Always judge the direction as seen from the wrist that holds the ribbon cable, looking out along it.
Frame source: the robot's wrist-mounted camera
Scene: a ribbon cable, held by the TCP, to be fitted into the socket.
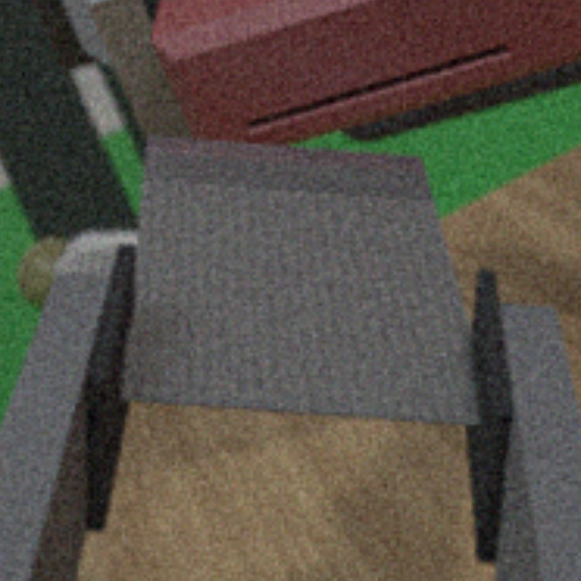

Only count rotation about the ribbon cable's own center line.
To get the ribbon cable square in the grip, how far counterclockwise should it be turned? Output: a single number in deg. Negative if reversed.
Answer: +3
